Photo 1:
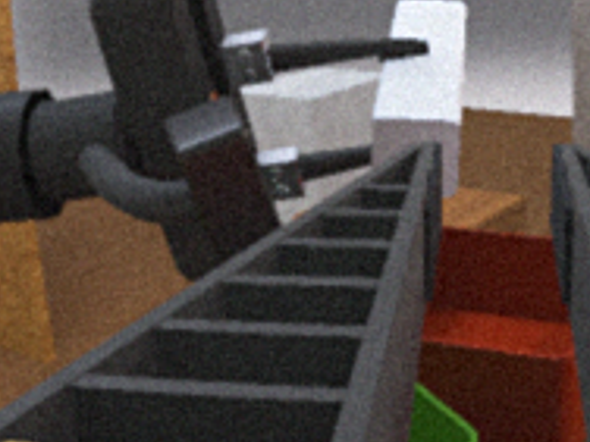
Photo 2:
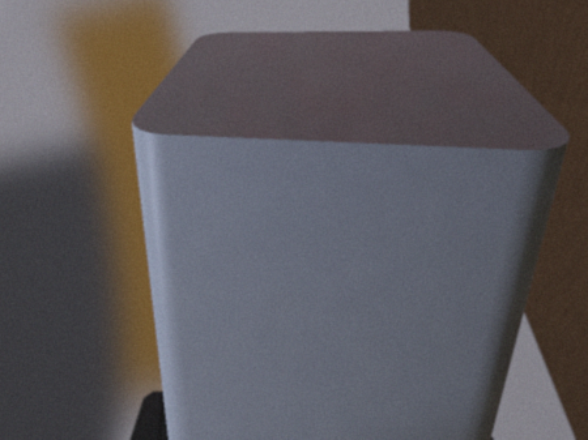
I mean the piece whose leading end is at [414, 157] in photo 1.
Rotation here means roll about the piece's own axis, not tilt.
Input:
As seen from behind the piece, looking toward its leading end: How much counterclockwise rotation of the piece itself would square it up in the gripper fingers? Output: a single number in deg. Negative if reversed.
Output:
-12
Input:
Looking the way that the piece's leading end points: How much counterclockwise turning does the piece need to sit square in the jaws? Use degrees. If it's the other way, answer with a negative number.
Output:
-12
